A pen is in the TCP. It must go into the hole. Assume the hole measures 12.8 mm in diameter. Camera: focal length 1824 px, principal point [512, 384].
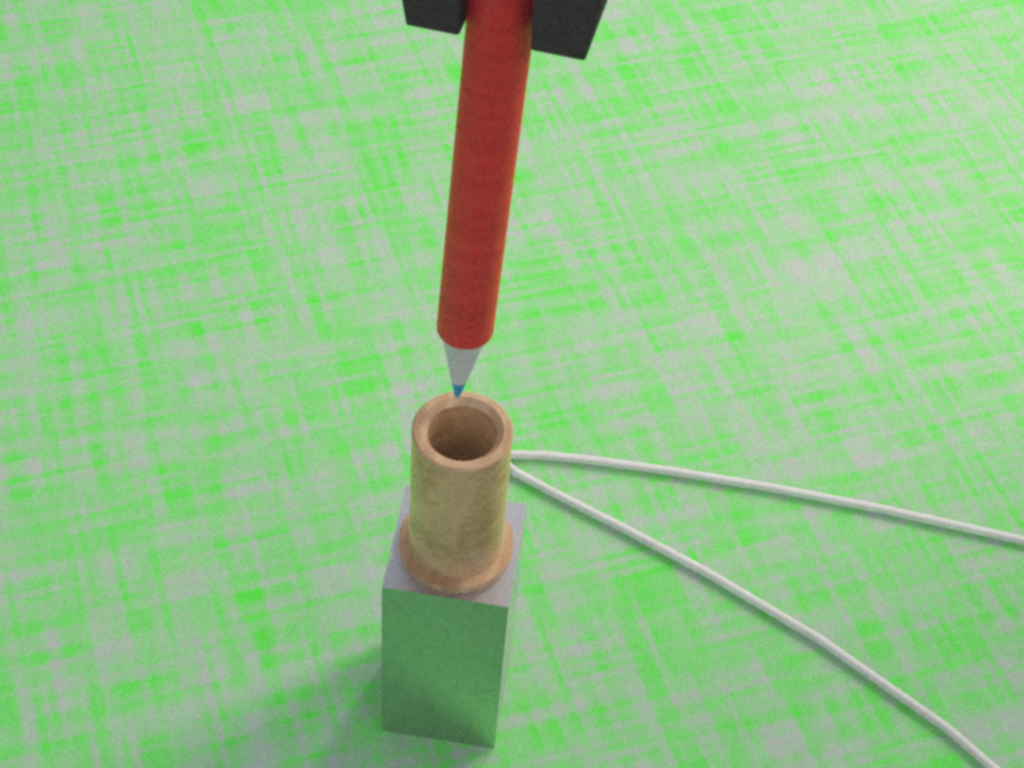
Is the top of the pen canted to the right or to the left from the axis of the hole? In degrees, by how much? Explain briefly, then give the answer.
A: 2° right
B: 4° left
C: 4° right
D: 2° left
Lower end at [457, 395]
50 mm back along its center line: [479, 202]
If it were straight, that would be at [467, 199]
The difference has a component of 12.1 px to the right
At about 6.2 px/mm, that's 12.1 / 6.2 = 2.0 mm
Its top leans asin(2.0 / 50) = 2° that way, so its lower end points to the left
=> A

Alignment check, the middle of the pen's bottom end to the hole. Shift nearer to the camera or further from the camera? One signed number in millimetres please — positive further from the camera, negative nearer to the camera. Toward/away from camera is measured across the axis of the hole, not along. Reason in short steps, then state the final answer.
Lower end at [457, 395], hole at [462, 429]
Gap along the axis ≈ 1.4 mm
Pushed straight in, it lands at [456, 400]
Its miss has a component of 28.5 px further from the camera
Scale that way ≈ 4.29 px/mm
Offset = 28.5 / 4.29 = 6.6 mm
=> -6.6

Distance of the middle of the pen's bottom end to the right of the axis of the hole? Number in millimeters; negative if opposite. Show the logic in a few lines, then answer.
Lower end at [457, 395], hole at [462, 429]
Gap along the axis ≈ 1.4 mm
Pushed straight in, it lands at [456, 400]
Its miss has a component of 7.1 px to the left
Scale that way ≈ 5.5 px/mm
Offset = 7.1 / 5.5 = 1.3 mm
=> -1.3

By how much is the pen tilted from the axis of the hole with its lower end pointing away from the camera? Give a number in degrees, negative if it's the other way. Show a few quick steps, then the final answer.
If it were straight, the pen would be seen about 39° from end-on
It's seen about 39° from end-on
Its top leans 39 - 39 = 0°
=> 0

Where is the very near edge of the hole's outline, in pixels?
[461, 457]

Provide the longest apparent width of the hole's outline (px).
71

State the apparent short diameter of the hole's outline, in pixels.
55

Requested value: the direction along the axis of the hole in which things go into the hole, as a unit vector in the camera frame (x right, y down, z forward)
[-0.06, 0.64, 0.77]

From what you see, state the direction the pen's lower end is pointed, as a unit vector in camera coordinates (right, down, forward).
[-0.10, 0.63, 0.77]
